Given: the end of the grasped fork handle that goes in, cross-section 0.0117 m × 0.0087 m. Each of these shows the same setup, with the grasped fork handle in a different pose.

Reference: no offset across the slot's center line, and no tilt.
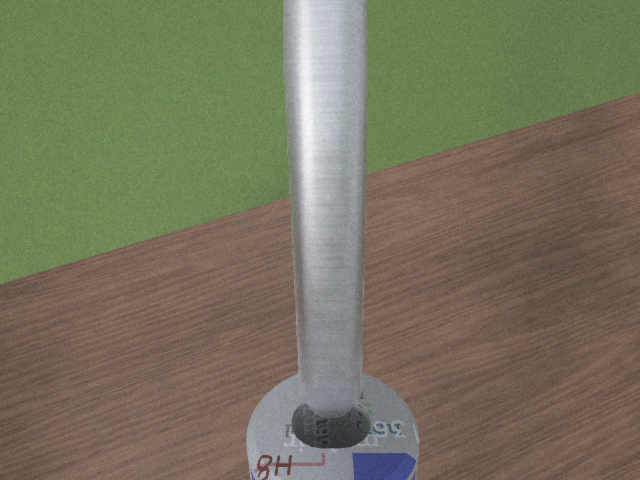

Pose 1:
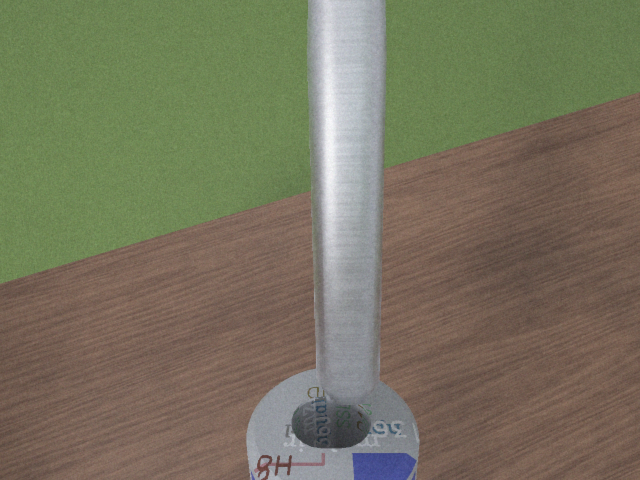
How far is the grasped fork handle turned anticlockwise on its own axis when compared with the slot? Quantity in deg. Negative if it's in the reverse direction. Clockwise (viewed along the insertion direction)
0
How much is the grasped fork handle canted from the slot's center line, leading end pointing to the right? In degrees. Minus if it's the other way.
0
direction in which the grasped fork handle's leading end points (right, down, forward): [0.02, 0.97, 0.23]
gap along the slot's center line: 6 mm
